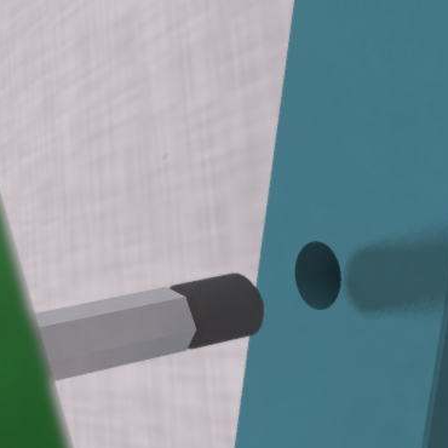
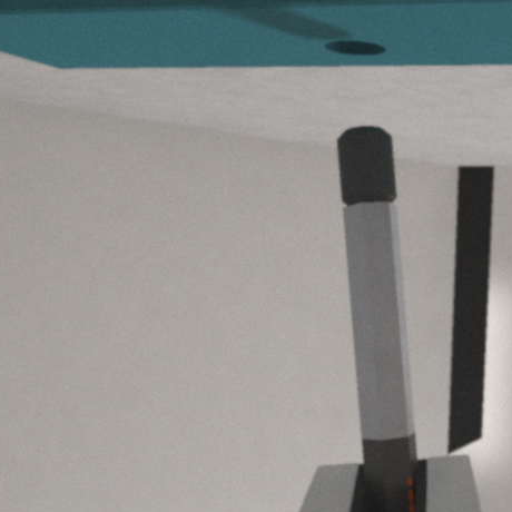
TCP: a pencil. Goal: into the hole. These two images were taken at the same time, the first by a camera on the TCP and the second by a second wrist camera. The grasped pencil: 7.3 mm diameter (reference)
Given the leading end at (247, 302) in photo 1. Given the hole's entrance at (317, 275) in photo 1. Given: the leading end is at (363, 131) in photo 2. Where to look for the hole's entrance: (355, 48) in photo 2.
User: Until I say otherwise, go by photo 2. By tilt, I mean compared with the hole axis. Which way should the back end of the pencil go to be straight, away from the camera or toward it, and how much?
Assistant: Away from the camera, 9 degrees.
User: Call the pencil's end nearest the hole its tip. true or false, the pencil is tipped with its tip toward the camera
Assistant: false
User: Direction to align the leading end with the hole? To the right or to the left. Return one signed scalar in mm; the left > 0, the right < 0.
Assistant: 1
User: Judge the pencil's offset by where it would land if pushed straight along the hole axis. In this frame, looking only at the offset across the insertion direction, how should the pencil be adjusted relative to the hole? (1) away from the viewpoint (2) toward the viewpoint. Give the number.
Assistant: 1
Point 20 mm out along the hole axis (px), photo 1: (168, 274)
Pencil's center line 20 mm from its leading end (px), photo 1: (98, 335)
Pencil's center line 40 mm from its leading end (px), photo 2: (388, 434)
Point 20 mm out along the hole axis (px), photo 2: (352, 198)
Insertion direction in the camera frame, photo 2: [0.03, -0.99, -0.14]
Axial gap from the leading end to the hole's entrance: 11 mm
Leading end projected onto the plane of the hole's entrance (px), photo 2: (365, 42)
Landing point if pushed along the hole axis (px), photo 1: (331, 302)
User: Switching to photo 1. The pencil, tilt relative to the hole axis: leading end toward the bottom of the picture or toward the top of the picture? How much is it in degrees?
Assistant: Up, 10°
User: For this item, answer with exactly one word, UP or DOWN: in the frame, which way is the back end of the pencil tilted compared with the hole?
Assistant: DOWN
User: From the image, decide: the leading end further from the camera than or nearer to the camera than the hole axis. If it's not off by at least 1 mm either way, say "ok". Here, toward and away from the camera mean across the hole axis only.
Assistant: Nearer
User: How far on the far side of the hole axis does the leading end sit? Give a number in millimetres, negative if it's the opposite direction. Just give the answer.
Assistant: -2
